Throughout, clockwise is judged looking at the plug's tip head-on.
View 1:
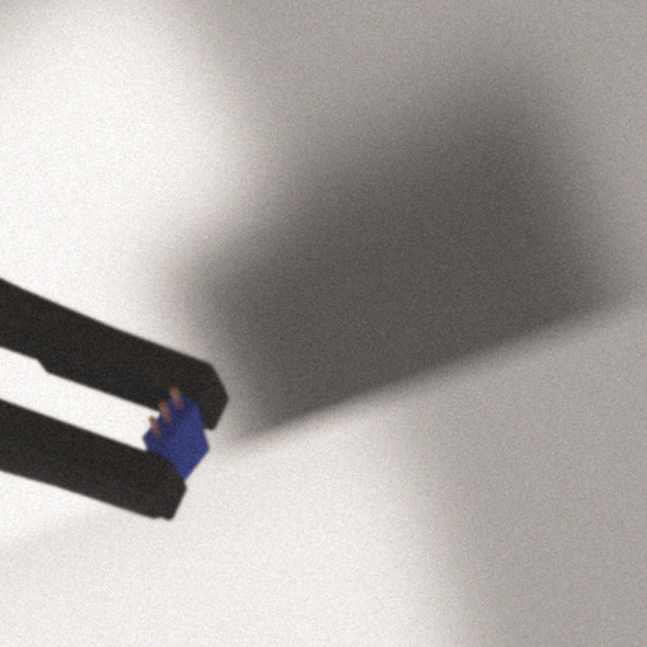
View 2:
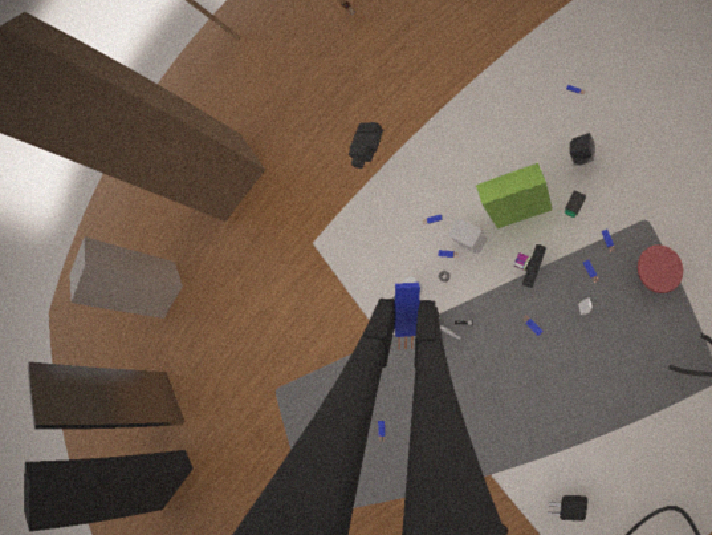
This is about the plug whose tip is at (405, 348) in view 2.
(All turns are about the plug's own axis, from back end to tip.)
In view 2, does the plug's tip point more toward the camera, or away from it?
away

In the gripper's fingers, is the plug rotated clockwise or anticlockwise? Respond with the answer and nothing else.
clockwise

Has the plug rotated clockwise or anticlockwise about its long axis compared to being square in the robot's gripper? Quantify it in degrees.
13° clockwise
